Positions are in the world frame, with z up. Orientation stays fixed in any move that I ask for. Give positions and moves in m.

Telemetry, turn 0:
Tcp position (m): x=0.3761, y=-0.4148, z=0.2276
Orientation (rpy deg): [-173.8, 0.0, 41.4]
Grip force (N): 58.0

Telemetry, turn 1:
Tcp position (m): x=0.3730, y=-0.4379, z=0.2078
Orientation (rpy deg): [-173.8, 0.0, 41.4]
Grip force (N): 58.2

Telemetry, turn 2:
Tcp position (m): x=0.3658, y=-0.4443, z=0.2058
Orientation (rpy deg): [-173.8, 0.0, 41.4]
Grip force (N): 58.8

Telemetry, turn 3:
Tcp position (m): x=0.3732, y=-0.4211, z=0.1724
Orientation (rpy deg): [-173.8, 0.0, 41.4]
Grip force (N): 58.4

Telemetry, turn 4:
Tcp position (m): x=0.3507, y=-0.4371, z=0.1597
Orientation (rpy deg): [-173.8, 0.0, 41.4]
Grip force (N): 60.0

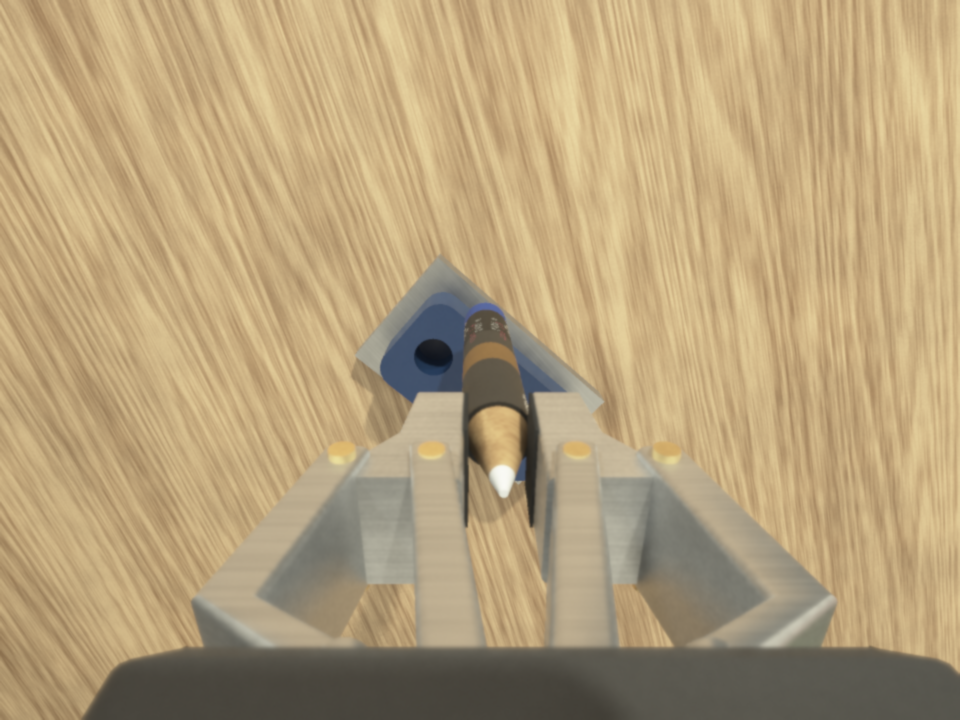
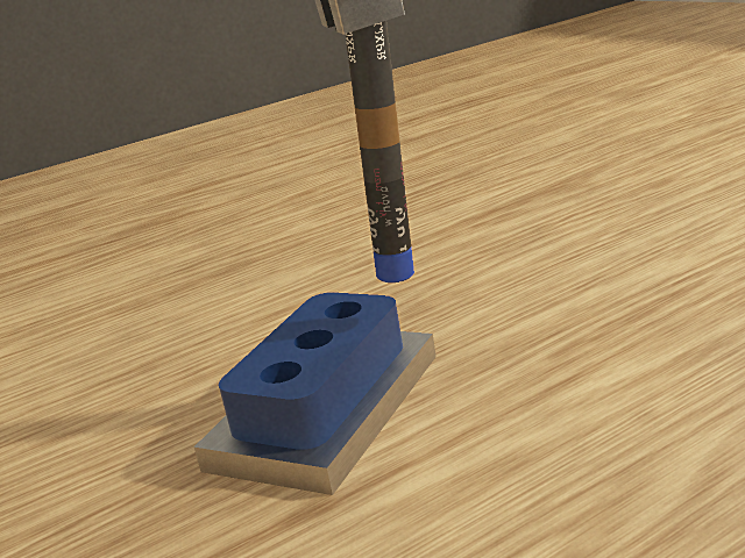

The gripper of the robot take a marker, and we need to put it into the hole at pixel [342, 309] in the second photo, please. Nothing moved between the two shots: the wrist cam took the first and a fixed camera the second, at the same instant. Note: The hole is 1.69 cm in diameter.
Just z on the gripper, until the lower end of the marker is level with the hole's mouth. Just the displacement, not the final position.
x=0.0000, y=0.0000, z=-0.0194

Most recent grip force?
60.0 N
